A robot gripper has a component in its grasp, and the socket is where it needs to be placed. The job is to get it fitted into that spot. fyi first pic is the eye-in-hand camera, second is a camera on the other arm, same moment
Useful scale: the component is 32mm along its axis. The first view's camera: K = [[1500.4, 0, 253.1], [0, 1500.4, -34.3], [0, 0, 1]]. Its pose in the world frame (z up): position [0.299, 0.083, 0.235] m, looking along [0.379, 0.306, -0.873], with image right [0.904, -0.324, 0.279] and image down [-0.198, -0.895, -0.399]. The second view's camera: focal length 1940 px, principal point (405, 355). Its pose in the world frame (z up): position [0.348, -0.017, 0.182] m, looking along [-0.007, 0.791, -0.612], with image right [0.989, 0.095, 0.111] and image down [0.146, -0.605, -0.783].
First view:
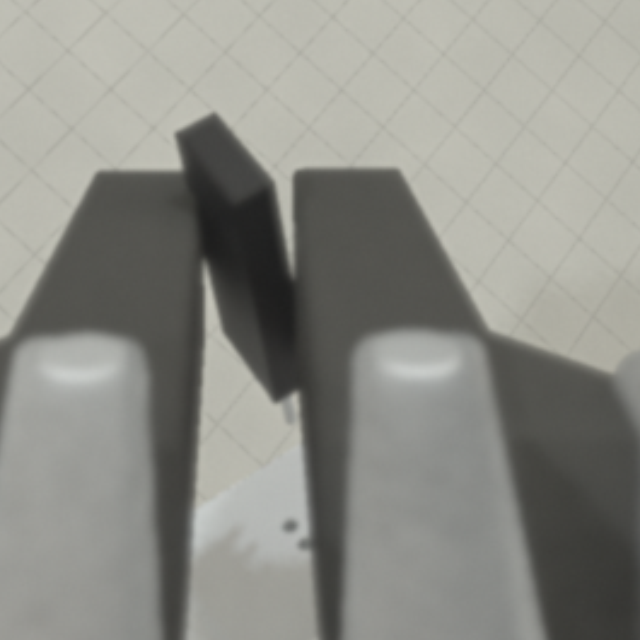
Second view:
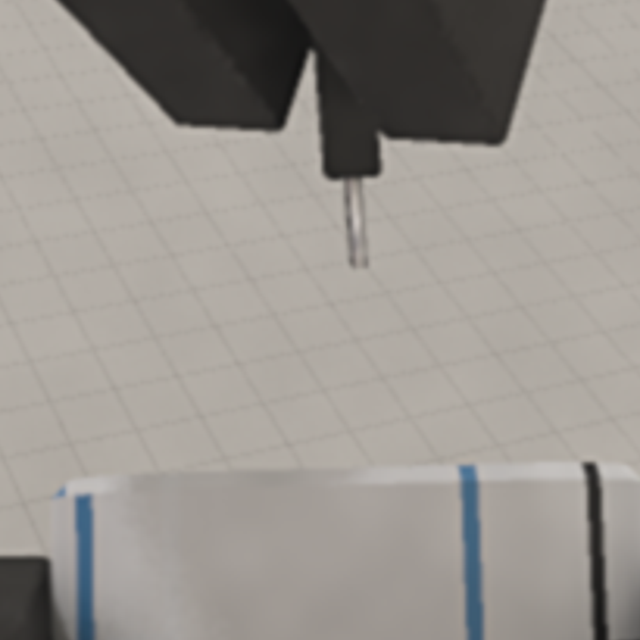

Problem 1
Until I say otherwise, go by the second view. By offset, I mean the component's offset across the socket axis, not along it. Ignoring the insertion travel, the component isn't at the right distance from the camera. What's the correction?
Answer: Bring it closer to the camera.

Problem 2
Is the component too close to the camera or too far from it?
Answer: Too far

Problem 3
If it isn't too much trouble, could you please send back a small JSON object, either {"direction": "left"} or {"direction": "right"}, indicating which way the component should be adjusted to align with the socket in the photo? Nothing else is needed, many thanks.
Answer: {"direction": "left"}

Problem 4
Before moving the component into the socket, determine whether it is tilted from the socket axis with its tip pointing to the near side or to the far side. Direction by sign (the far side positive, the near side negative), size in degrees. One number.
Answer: +13

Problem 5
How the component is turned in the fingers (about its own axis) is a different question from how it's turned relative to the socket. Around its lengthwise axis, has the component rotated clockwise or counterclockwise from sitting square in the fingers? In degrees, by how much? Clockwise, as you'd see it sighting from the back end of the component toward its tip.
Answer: counterclockwise, 31°

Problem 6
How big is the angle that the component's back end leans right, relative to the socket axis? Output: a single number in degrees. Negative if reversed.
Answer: -3
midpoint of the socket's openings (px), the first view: (305, 542)
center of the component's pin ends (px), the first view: (275, 398)
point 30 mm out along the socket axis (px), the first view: (239, 283)
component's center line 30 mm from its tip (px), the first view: (225, 168)
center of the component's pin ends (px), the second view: (358, 266)
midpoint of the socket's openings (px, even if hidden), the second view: (341, 476)
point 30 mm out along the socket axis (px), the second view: (328, 20)
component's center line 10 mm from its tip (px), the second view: (347, 115)
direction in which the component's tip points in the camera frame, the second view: [0.07, 0.99, 0.10]
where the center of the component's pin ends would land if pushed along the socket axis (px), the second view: (365, 478)
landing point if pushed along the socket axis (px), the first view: (303, 511)

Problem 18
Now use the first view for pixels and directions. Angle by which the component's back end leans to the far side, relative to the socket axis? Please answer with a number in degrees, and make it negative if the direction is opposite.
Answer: -13
